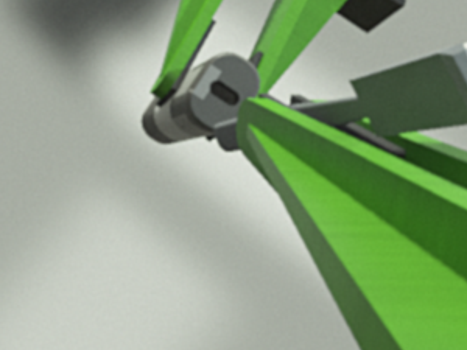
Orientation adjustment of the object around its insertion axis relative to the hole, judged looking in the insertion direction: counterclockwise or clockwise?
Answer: counterclockwise
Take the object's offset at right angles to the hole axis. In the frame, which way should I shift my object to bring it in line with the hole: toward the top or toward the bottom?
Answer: top
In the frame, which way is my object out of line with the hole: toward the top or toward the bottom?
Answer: bottom
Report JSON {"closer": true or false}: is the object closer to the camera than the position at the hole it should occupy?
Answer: {"closer": true}
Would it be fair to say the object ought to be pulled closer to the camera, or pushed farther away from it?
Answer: pushed
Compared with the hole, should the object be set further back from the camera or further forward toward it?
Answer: Further back
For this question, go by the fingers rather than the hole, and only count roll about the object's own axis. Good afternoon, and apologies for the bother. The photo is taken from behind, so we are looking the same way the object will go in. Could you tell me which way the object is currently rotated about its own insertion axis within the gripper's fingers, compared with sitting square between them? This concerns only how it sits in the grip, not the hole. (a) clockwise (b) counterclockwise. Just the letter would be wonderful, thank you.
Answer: b
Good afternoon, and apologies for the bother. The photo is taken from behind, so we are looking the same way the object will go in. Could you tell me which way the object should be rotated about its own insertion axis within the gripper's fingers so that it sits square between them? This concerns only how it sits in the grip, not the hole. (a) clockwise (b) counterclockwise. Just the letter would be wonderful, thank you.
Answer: a
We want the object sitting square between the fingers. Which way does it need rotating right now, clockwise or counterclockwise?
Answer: It needs rotating clockwise, by 23°.
